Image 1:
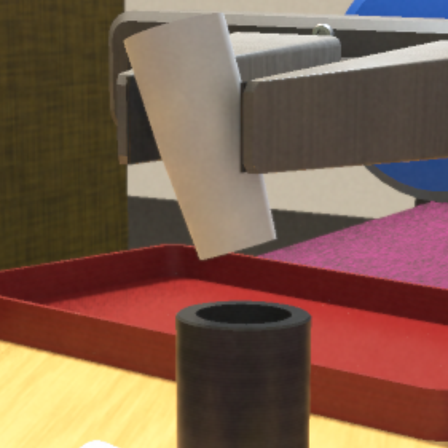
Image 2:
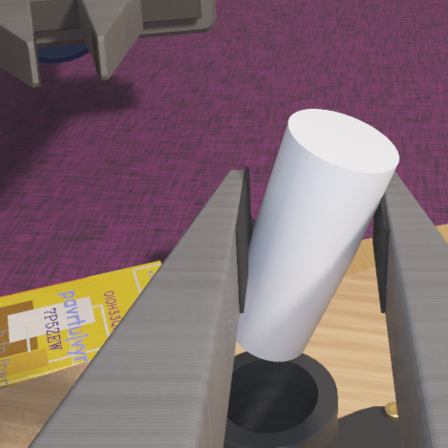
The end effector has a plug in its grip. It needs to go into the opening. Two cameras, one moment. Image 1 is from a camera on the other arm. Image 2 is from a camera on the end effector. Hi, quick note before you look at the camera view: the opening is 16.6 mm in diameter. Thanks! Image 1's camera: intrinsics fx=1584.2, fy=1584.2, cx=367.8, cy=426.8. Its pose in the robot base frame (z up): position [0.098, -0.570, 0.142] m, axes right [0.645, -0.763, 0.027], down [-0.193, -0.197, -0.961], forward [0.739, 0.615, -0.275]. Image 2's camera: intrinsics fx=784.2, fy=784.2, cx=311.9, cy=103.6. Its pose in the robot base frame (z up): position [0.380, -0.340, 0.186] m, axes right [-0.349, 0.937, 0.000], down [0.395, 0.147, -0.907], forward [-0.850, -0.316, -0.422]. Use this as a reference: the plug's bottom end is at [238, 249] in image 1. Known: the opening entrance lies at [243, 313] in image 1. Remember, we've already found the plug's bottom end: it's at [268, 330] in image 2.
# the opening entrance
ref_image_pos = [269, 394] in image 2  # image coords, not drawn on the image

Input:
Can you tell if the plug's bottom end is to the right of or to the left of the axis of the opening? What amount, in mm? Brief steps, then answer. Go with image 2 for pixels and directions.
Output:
Tip at [268, 330], opening at [269, 394]
Gap along the axis ≈ 11.5 mm
Pushed straight in, it lands at [270, 383]
Its miss has a component of 1.2 px to the right
Scale that way ≈ 5.89 px/mm
Offset = 1.2 / 5.89 = 0.2 mm
=> right, 0.2 mm
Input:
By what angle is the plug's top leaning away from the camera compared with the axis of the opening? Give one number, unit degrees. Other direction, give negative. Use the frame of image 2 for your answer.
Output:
-2
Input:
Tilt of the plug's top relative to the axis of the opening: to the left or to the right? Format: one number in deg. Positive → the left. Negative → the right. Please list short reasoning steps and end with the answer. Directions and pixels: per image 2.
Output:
Tip at [268, 330]
30 mm back along its center line: [327, 182]
If it were straight, that would be at [263, 173]
The difference has a component of 62.9 px to the right
At about 6.68 px/mm, that's 62.9 / 6.68 = 9.4 mm
Its top leans asin(9.4 / 30) = 18° that way, so its tip points to the left
=> -18
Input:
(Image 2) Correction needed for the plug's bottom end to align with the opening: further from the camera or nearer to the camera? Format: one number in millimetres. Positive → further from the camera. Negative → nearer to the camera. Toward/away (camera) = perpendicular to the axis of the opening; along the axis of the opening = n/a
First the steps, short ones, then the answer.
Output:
Image 2: tip at [268, 330], opening at [269, 394]
Image 1: tip at [238, 249], opening at [243, 313]
Let g be the gap along the axis, d the offset away from image 2's camera, and s the offset to the right in image 2
s ≈ 0.2 mm
In image 2 it looks 9.8 mm out along the axis: 0.71 g + 0.71 d = 9.8
In image 1 it looks 10.9 mm out along the axis: 0.98 g - 0.19 d + 0.07 s = 10.9
Solving: g = 11.5 mm, d = 2.3 mm
=> -2.3
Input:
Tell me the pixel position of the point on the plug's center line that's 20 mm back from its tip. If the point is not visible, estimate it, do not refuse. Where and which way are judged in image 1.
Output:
[204, 132]
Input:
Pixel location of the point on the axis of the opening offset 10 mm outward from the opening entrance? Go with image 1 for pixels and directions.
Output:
[244, 256]
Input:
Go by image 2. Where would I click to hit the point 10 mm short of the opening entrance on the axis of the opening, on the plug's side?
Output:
[267, 348]
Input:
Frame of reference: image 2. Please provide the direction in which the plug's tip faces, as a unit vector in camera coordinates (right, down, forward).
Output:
[-0.32, 0.86, 0.40]
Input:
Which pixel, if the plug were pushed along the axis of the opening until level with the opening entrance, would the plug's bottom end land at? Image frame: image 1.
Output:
[238, 316]
